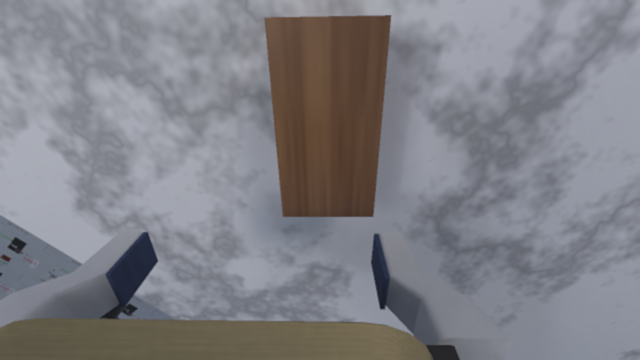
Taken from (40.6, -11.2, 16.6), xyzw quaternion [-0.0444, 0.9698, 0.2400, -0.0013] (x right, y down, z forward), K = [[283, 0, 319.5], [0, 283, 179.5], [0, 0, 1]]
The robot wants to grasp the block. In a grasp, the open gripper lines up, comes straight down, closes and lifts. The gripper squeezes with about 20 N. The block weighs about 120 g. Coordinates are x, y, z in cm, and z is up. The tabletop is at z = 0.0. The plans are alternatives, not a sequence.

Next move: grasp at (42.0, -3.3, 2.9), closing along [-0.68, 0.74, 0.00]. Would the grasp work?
No.

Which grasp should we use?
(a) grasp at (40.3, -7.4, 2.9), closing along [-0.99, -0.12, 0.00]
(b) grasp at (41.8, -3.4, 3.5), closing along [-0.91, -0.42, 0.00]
(a)

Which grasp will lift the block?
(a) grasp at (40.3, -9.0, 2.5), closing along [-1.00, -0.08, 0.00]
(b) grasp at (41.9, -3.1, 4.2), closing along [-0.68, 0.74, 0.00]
(a)

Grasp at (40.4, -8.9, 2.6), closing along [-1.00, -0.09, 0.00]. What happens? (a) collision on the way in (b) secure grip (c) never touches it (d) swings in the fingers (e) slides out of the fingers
b

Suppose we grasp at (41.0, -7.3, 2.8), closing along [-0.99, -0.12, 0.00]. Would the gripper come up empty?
No.

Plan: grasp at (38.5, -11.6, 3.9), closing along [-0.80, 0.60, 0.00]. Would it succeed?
No.

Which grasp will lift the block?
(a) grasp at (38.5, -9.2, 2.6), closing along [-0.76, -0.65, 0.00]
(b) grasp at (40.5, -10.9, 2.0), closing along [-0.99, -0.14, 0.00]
(b)

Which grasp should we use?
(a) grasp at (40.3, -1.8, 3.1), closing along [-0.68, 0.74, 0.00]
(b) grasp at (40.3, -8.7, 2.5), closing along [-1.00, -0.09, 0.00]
(b)
